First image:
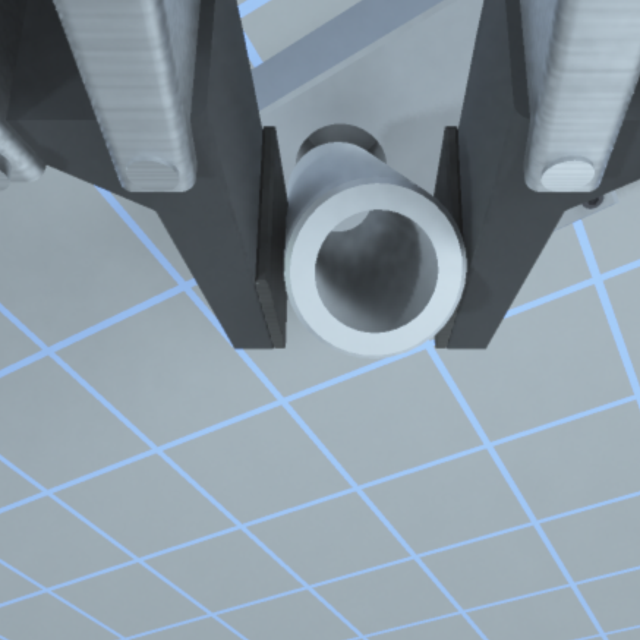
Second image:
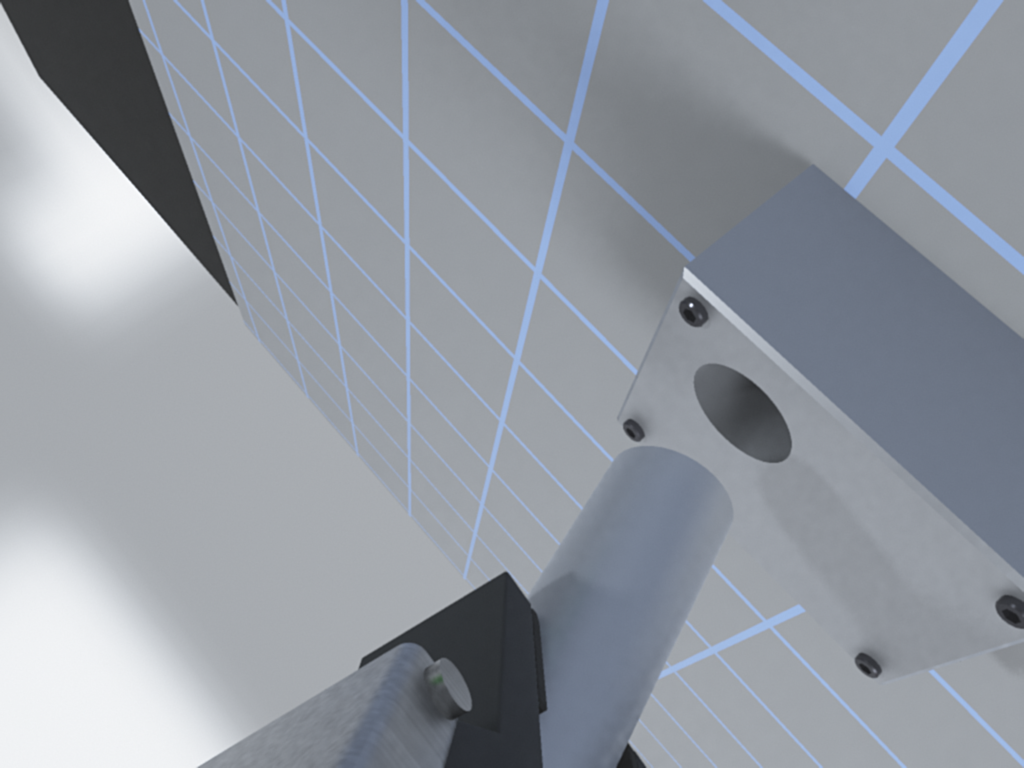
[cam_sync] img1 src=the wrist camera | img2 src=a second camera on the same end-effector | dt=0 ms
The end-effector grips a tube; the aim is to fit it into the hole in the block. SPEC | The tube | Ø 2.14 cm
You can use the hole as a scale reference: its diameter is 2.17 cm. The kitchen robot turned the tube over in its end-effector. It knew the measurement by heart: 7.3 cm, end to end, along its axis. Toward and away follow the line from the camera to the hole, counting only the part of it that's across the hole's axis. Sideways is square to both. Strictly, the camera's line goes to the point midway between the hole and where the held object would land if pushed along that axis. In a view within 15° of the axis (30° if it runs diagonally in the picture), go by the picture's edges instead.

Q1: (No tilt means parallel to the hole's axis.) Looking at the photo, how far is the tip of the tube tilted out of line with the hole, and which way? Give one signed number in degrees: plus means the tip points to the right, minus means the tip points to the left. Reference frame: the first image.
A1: -3.8°
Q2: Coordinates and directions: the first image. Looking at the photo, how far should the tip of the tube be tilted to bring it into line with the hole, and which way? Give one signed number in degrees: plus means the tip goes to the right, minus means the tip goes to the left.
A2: 3.8°
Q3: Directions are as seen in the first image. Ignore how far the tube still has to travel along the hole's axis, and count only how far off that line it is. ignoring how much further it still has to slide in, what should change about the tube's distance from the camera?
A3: make it farther
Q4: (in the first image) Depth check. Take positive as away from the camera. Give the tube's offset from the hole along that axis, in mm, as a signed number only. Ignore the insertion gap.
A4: -5.3
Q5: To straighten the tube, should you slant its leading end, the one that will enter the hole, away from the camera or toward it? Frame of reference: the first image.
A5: toward
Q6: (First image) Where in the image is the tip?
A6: (338, 196)
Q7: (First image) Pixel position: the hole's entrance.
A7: (341, 168)
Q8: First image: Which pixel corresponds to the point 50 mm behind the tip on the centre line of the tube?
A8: (359, 238)
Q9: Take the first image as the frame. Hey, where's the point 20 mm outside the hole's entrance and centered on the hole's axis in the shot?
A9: (339, 212)
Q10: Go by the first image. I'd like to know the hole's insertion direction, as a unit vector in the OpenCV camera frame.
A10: [0.00, -0.71, 0.71]
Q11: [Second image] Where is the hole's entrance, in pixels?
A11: (740, 413)
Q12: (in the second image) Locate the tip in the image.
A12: (669, 496)
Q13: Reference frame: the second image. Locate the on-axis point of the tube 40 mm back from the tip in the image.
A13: (557, 698)
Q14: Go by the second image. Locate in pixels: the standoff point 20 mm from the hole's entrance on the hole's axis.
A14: (662, 485)
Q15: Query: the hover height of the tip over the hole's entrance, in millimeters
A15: 22.5 mm
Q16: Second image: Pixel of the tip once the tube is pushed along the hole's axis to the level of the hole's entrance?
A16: (760, 413)
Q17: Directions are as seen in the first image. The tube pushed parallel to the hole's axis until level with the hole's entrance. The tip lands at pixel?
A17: (340, 147)
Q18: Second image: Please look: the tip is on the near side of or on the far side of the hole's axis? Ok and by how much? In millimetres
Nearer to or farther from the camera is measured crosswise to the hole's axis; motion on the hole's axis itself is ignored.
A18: Near side, 4.9 mm
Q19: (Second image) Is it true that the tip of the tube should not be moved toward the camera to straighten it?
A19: No
